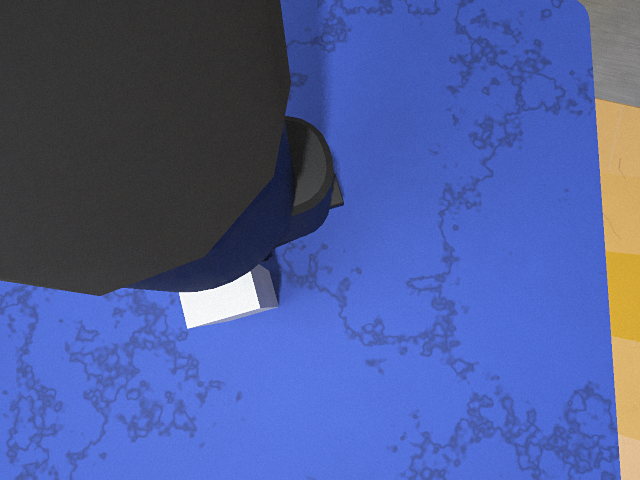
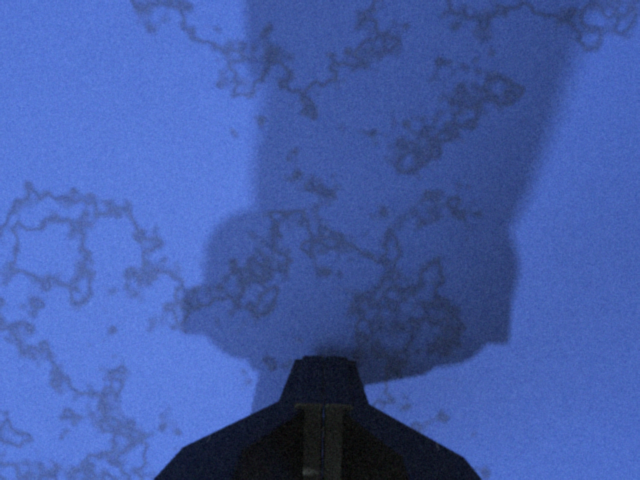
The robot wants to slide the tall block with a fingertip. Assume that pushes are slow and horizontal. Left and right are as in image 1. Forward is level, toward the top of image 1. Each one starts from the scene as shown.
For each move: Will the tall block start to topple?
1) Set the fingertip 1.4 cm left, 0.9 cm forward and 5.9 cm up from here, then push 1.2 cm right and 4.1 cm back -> Yes.
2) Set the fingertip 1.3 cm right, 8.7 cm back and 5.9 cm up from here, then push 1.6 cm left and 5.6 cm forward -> Yes.
